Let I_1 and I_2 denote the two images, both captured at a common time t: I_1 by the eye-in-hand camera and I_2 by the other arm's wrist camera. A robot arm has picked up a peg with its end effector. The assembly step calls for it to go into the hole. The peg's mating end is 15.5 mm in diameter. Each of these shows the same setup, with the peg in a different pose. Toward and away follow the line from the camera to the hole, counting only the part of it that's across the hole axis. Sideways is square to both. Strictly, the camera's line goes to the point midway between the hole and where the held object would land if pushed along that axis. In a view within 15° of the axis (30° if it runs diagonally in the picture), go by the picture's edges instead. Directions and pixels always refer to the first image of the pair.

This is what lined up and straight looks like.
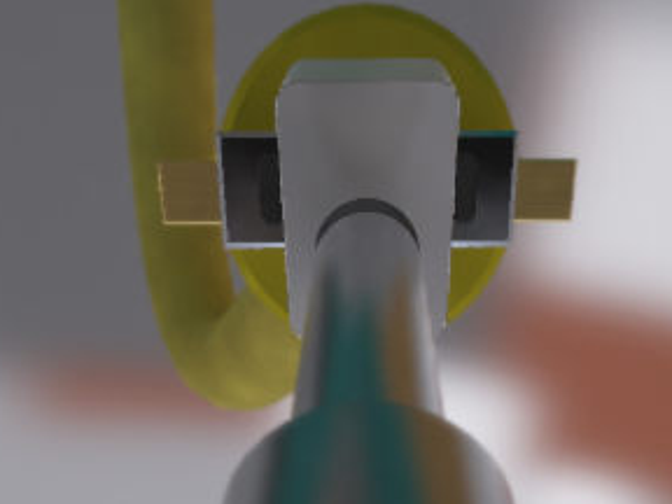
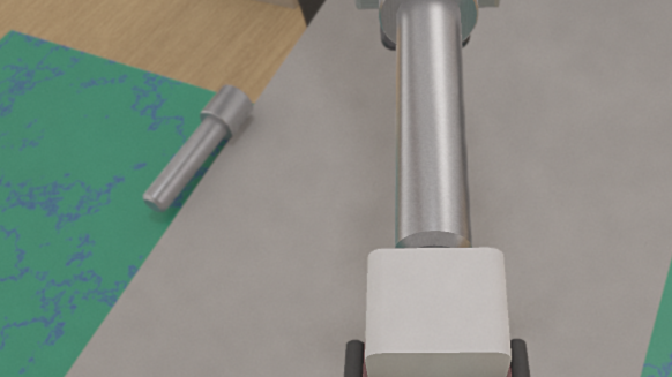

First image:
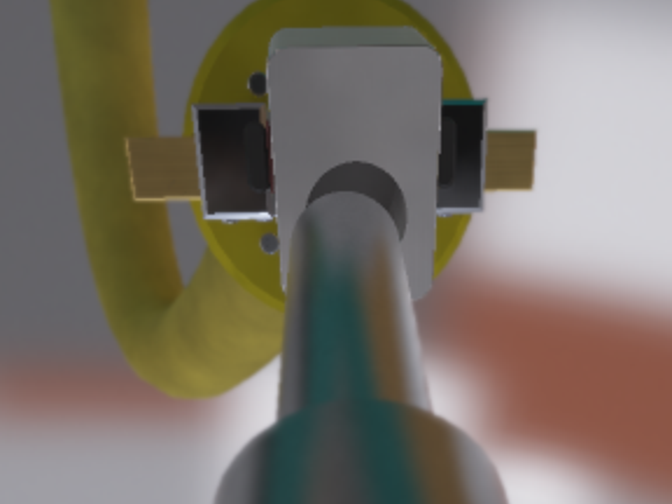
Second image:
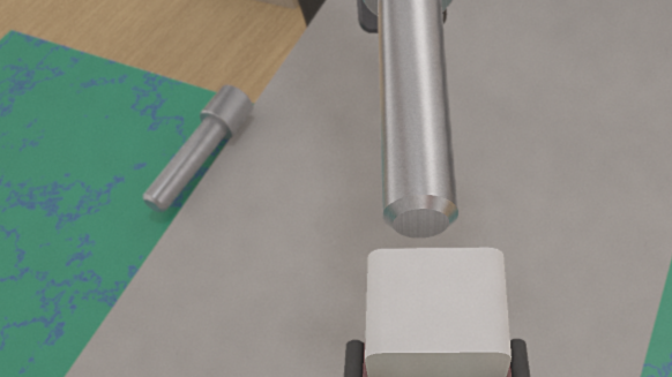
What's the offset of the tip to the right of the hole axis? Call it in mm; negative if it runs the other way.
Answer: -2
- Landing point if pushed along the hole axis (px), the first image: [340, 219]
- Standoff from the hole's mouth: 13 mm

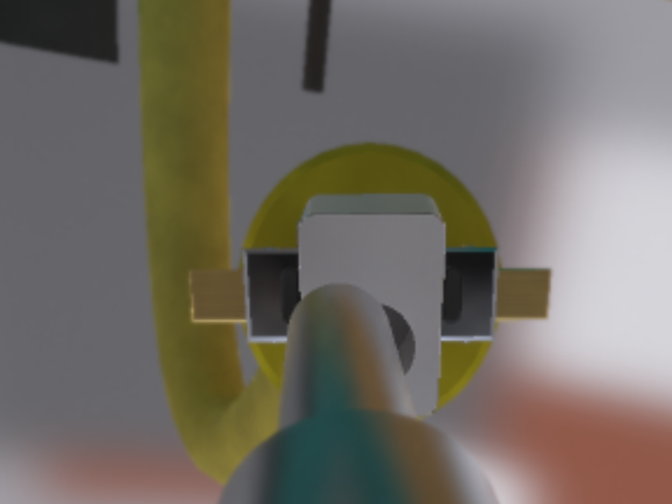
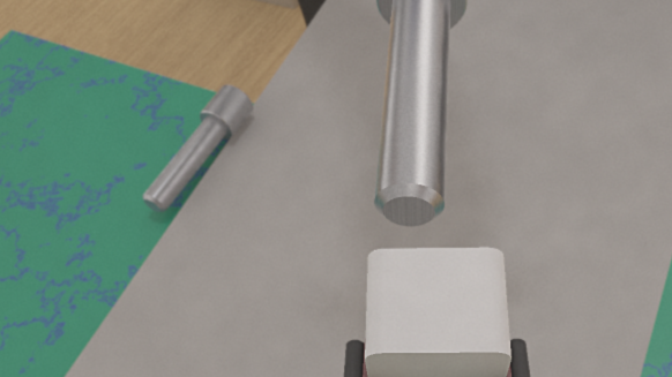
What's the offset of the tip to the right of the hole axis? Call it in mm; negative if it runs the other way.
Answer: -5
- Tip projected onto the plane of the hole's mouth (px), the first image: [342, 298]
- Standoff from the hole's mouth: 22 mm

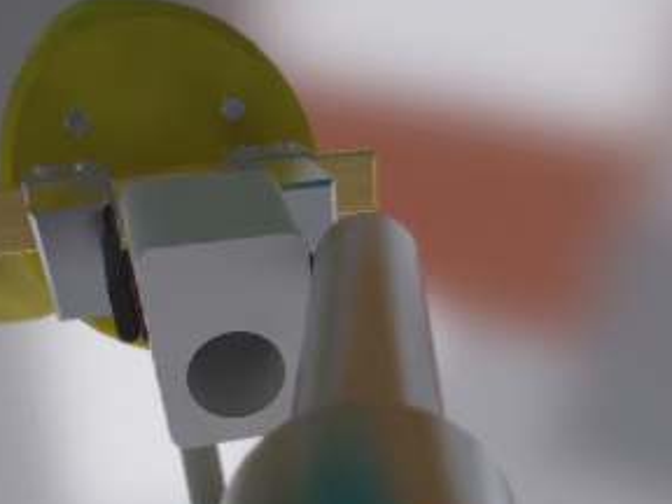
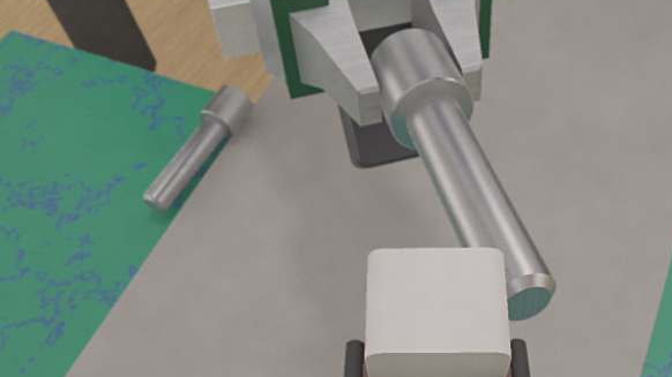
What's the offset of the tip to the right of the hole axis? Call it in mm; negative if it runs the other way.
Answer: 25
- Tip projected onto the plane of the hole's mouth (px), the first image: [361, 255]
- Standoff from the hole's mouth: 3 mm

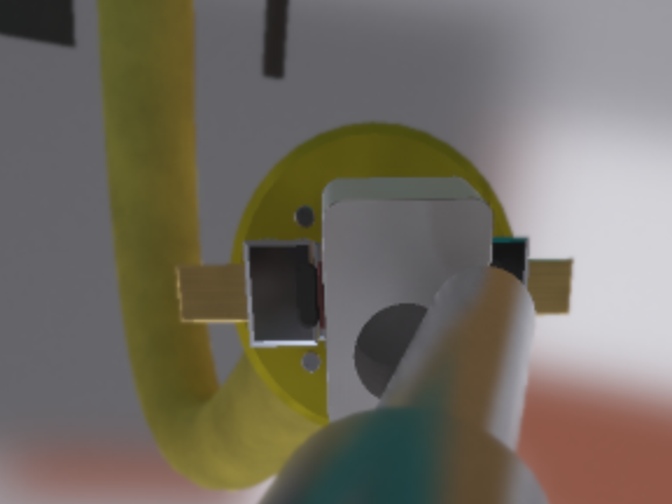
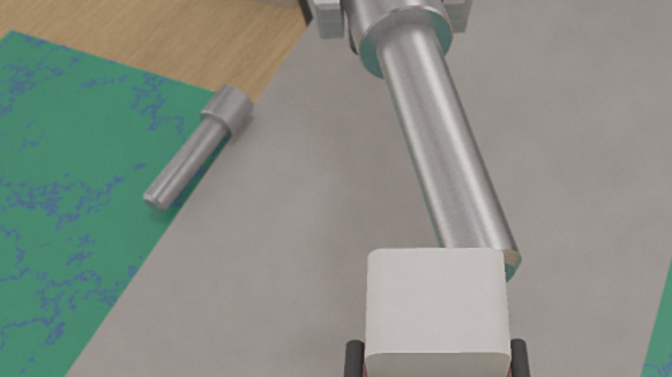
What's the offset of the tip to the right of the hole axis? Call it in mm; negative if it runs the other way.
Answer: 13
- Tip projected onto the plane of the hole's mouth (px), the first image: [478, 311]
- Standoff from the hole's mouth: 4 mm
